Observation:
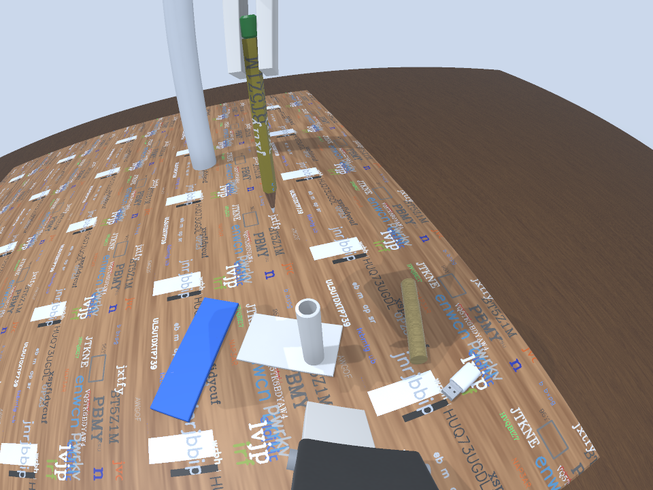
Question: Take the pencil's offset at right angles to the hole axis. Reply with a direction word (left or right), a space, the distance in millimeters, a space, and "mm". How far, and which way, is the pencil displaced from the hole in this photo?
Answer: left 12 mm
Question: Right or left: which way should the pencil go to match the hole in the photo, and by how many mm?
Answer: Right, 12 mm
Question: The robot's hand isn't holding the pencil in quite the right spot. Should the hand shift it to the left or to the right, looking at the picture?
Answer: It should shift it to the right.
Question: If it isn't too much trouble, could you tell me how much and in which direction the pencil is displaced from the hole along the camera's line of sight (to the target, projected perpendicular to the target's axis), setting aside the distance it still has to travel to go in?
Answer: 3 mm away from the camera
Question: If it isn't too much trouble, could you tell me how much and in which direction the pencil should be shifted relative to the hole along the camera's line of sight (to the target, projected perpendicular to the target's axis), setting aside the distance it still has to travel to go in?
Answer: 3 mm toward the camera
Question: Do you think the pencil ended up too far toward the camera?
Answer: No
